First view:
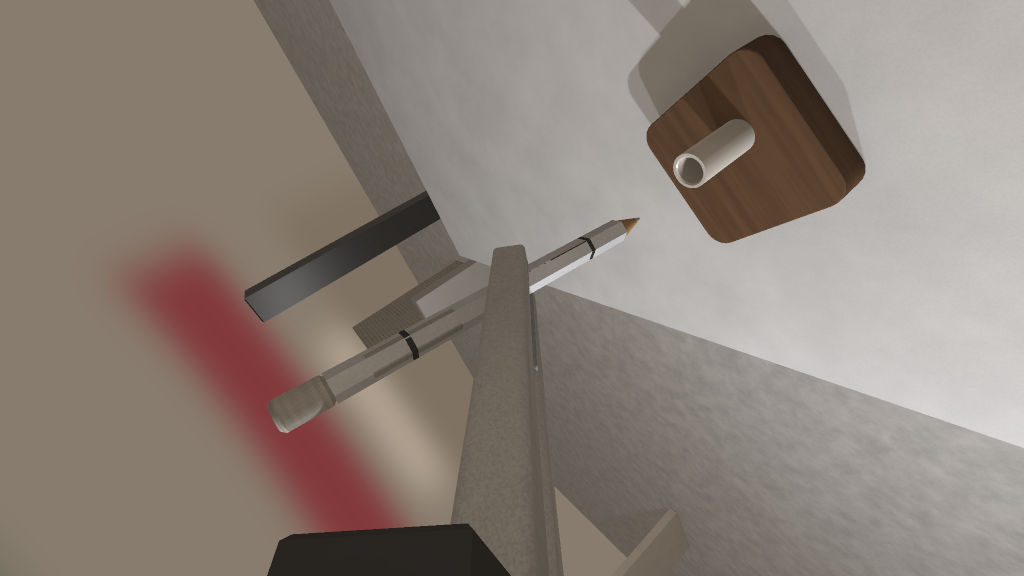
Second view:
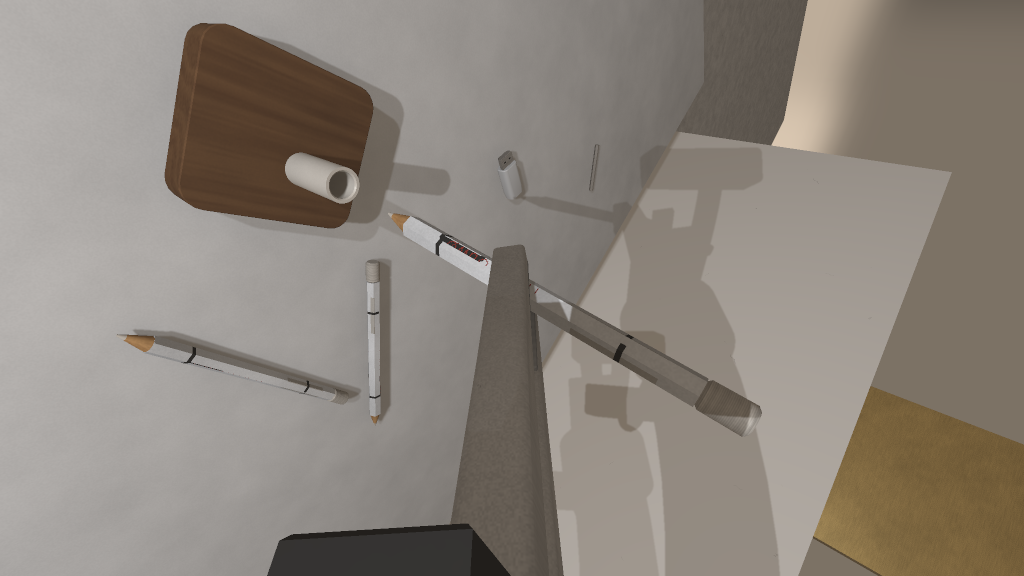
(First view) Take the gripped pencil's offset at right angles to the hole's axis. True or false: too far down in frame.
True
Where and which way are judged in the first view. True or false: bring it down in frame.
False
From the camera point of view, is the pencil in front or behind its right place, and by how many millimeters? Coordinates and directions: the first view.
In front, 3 mm
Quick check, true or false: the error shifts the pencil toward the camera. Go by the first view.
True
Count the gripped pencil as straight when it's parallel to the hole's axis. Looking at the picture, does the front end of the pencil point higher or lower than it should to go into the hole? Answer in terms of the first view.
lower
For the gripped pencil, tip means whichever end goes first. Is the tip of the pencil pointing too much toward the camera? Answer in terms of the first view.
No
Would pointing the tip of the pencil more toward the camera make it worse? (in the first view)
No
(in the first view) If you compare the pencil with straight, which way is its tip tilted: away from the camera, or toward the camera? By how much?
Away from the camera, 7.3 degrees
